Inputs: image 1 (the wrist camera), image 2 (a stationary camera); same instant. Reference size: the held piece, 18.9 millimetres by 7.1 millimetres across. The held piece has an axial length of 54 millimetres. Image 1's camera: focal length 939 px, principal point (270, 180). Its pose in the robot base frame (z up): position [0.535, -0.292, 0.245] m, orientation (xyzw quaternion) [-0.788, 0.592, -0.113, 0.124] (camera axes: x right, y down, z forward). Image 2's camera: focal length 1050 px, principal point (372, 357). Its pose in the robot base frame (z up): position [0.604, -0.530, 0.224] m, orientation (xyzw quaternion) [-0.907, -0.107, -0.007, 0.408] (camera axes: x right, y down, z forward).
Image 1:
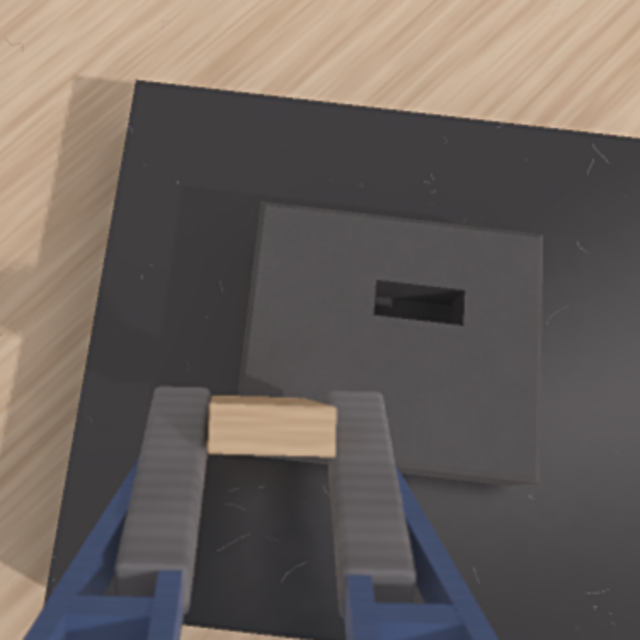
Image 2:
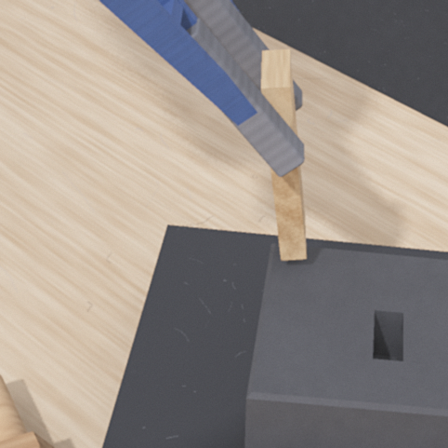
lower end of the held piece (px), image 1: (257, 414)
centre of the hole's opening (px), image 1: (419, 302)
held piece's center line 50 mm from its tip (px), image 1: (271, 428)
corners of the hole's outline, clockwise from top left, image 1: (376, 279), (465, 290), (463, 326), (373, 315)
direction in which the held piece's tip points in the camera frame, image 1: [-0.06, 0.20, 0.98]
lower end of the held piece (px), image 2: (293, 238)
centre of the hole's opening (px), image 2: (388, 335)
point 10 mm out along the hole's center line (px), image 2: (392, 306)
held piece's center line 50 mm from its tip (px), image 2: (277, 81)
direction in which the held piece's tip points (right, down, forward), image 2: [0.03, 0.72, 0.70]
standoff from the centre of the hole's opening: 4.7 mm
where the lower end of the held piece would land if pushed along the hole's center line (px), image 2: (292, 252)
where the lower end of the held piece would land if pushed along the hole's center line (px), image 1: (256, 416)
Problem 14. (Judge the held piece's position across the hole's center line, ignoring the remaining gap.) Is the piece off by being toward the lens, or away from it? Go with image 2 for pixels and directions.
Away from the lens, 32.2 mm.
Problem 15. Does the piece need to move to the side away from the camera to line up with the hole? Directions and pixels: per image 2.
No
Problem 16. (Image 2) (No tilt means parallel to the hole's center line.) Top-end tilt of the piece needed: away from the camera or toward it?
The top end needs tilting 2° away from the camera.
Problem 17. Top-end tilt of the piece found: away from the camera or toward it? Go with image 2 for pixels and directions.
The top end is tilted 2° toward the camera.
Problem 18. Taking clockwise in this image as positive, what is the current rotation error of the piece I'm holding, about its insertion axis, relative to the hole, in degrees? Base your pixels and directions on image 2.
-5°
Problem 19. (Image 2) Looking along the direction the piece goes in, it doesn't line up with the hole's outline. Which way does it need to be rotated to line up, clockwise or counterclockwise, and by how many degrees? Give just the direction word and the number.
clockwise 5
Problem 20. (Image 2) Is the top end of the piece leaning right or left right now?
Left
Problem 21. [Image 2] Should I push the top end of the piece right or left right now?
Right
